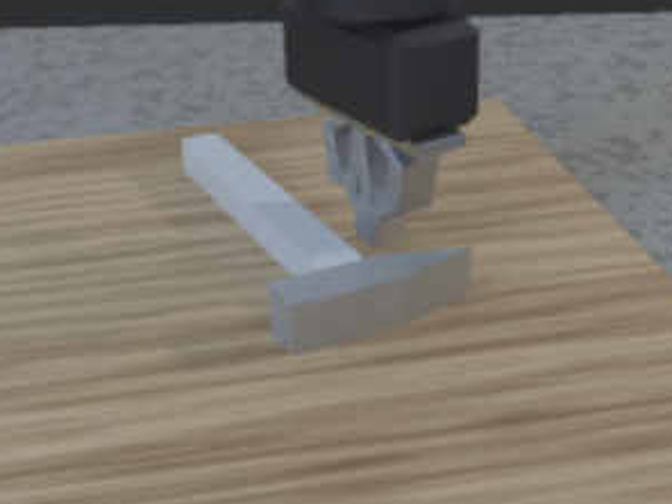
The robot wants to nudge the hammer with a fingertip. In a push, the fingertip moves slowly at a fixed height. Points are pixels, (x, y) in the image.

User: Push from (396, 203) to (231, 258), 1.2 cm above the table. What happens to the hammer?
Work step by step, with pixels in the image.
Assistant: In the image, it goes mostly left.
The center of mass is at (347, 286).
The push's line passes above the center of mass.
Pushing left, above the center of mass, turns it counterclockwise.
Answer: It slides, and turns counterclockwise by about 50° (seen from above).
